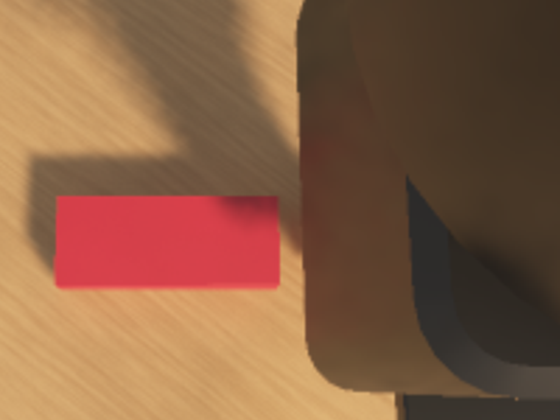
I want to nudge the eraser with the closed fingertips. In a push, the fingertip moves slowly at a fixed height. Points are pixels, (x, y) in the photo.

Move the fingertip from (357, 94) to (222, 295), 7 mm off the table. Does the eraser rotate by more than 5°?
Yes
